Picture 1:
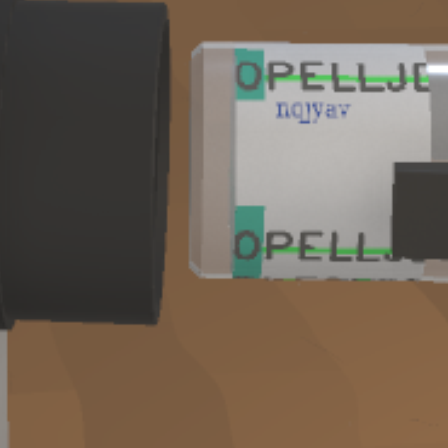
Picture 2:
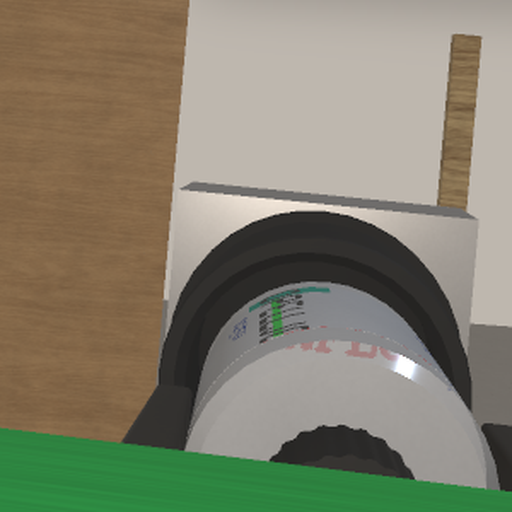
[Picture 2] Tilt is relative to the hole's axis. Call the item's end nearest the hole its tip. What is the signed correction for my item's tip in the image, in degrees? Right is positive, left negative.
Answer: 3°

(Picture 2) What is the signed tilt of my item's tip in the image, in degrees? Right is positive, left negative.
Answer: -3°

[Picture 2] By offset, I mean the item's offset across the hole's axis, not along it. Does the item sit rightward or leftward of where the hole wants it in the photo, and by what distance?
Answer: Rightward, 1.0 mm

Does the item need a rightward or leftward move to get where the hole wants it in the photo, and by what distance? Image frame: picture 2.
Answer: Leftward, 1.0 mm
